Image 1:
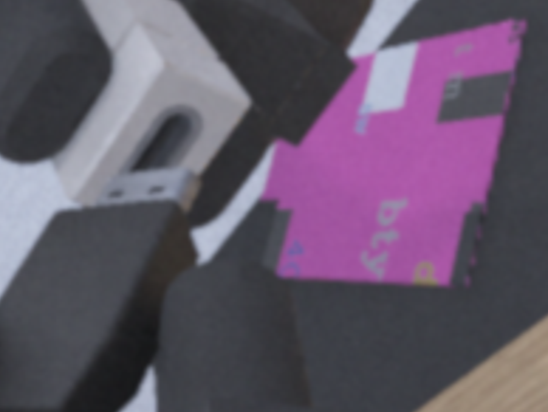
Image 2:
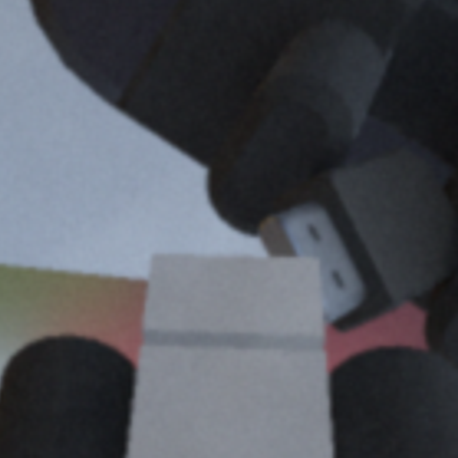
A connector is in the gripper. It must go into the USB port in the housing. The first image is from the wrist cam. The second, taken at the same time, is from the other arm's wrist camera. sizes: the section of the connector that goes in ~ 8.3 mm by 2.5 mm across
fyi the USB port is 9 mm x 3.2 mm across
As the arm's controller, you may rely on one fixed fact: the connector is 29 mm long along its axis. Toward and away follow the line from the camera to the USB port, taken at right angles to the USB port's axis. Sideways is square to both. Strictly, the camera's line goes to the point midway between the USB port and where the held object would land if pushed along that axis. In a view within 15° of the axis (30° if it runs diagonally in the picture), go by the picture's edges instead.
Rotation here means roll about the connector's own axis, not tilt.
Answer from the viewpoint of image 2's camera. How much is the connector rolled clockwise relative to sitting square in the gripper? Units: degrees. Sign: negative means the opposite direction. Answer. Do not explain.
25

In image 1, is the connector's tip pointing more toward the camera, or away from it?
Away
